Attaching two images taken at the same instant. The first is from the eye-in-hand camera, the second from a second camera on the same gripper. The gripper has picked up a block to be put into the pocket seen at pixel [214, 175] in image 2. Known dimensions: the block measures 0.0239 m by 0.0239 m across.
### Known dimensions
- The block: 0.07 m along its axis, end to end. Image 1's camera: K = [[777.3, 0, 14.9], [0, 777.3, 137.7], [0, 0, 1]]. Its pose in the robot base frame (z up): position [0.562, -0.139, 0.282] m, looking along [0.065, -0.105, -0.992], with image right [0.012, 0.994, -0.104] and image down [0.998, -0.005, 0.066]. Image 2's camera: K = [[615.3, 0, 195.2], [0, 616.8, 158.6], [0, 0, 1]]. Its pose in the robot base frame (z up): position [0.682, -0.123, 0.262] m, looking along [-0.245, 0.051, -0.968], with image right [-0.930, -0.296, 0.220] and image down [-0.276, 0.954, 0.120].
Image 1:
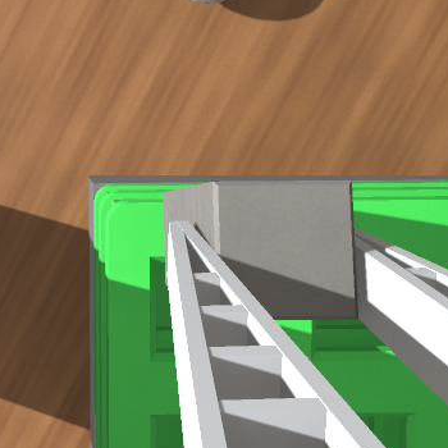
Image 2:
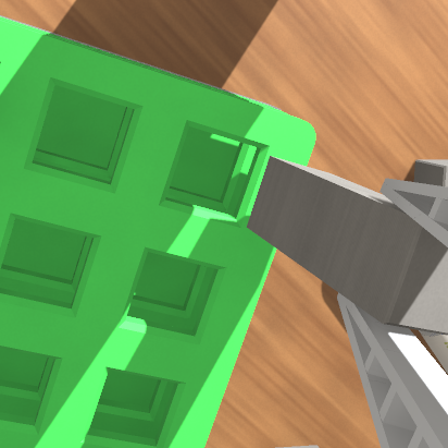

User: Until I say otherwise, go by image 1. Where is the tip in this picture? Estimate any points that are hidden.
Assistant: (210, 237)
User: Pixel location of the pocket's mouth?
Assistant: (203, 309)
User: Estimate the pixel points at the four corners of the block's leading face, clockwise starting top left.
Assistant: (165, 195), (251, 194), (255, 281), (167, 281)
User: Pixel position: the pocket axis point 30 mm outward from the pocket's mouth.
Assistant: (232, 344)
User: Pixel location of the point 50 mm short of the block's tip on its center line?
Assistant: (257, 245)
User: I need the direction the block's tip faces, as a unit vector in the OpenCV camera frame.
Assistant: [0.06, 0.10, 0.99]
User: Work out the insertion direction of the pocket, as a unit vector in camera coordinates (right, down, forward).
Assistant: [0.01, -0.06, 1.00]
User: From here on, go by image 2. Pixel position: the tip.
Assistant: (288, 199)
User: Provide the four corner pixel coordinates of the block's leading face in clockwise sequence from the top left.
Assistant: (270, 158), (326, 174), (305, 238), (248, 224)
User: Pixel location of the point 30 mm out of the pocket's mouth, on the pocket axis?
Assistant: (237, 199)
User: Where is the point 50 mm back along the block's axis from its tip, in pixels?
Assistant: (386, 251)
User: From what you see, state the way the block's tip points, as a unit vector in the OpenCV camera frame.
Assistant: [-0.35, -0.20, 0.91]
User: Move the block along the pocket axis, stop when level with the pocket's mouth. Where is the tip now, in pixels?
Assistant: (276, 189)
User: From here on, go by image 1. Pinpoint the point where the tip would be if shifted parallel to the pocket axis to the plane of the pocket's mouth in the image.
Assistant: (199, 229)
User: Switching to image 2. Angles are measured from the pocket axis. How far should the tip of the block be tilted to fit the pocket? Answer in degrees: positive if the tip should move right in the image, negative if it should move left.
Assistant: +10°
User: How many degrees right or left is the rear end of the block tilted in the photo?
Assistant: 10° right.
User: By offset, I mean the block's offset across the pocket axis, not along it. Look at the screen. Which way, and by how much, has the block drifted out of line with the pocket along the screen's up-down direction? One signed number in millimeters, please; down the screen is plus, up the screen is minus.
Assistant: +6.0 mm
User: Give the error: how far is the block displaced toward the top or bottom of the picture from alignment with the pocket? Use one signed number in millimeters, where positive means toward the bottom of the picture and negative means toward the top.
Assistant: +6.0 mm
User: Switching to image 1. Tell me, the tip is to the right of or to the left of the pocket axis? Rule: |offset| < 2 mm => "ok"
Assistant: ok
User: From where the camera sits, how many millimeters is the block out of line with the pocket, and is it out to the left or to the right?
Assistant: 1.6 mm, to the left
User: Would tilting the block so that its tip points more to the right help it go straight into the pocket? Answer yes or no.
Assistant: no
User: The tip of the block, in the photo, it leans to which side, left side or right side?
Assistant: right
